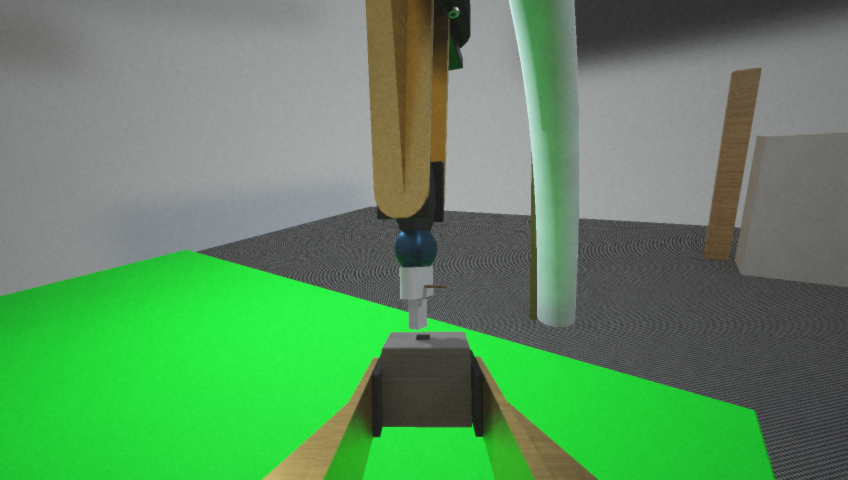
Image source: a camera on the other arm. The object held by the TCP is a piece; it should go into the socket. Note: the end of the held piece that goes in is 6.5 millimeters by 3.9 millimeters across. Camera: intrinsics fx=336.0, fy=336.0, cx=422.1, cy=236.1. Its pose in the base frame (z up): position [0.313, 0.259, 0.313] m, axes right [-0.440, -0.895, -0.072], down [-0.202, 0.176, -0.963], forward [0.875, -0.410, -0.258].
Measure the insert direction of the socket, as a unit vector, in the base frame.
[-0.24, 0.18, -0.95]

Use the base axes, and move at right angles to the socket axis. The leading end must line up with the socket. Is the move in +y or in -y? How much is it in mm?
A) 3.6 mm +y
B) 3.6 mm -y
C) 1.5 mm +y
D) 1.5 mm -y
D

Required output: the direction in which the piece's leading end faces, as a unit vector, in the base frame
[-0.27, 0.18, -0.95]

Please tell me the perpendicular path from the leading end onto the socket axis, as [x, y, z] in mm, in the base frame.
[-0.8, -1.5, -0.1]

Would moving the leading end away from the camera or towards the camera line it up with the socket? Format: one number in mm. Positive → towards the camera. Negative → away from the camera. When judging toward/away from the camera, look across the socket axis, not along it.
0.1

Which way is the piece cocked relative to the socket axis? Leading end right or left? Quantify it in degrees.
1 degree right

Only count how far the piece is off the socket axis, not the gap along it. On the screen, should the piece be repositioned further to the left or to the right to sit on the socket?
It should be repositioned further to the right.

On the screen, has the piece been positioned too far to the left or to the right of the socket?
It has been positioned too far to the left.

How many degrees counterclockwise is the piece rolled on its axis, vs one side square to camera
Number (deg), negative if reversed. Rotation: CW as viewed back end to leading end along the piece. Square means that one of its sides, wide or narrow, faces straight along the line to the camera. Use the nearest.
-31

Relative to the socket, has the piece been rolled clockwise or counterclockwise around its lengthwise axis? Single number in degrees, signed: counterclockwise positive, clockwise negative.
-27
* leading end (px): (418, 327)
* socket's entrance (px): (423, 337)
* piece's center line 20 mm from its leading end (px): (416, 271)
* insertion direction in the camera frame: [0.01, 1.00, -0.04]
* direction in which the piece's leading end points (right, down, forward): [0.02, 1.00, -0.06]
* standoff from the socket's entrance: 3.3 mm
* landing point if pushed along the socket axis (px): (418, 337)
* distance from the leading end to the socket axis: 1.7 mm
